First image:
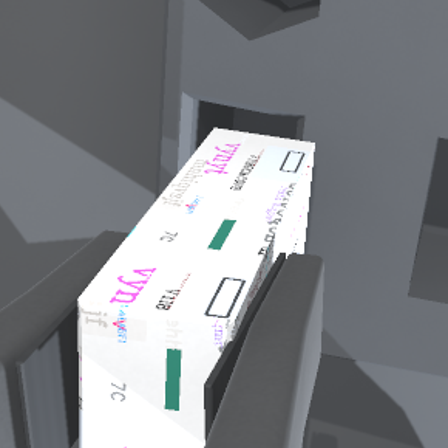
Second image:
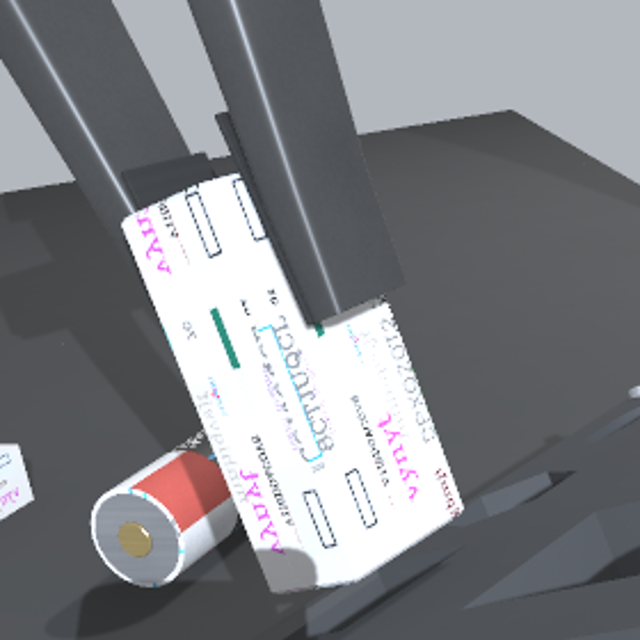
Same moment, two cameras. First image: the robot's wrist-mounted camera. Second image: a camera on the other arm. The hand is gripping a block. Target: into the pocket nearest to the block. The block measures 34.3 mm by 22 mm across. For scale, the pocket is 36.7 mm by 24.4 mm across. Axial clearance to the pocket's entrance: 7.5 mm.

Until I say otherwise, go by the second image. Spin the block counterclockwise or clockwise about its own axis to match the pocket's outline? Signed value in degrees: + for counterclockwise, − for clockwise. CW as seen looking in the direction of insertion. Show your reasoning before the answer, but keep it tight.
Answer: Across its tip, its midline runs from (334, 560) to (410, 547)
Matched to the pocket, that would run from (335, 559) to (409, 547)
So it's rolled about 1° counterclockwise
Answer: -1
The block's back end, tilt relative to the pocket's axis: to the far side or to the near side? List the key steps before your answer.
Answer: If it were straight, the block would be seen about 81° from end-on
It's seen about 78° from end-on
Its back end leans 81 - 78 = 3° to the near side, so its tip points to the far side
Answer: near side
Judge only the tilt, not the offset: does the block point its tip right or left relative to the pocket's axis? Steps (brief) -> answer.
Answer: Tip at (371, 553)
50 mm back along its center line: (274, 303)
If it were straight, that would be at (263, 308)
The difference has a component of 11.8 px right
At about 5.47 px/mm, that's 11.8 / 5.47 = 2.2 mm
Its back end leans asin(2.2 / 50) = 3° that way, so its tip points left
Answer: left
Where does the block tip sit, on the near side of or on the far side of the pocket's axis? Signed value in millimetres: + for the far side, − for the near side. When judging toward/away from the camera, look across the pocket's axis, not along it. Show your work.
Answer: The second image: tip at (371, 553), pocket at (359, 595)
The first image: tip at (260, 203), pocket at (236, 184)
Let g be the gap along the axis, d the offset away from the second image's camera, and s the offset to the right in the second image
s ≈ 5.3 mm
In the second image it looks 6.3 mm out along the axis: 0.98 g + 0.19 d = 6.3
In the first image it looks 6.8 mm across the axis (right is positive): -0.97 d + 0.25 s = 6.8
Solving: g = 7.5 mm, d = -5.6 mm
Answer: -5.6
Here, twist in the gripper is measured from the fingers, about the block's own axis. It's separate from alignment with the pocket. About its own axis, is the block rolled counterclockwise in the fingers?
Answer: no
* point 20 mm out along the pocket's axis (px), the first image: (208, 221)
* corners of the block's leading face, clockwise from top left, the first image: (219, 130), (311, 144), (298, 271), (212, 259)
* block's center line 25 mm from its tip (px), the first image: (232, 256)
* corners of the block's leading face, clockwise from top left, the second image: (279, 594), (384, 528), (459, 514), (356, 582)
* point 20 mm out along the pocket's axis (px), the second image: (318, 502)
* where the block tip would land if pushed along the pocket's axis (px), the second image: (387, 589)
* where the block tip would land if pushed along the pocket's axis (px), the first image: (269, 190)
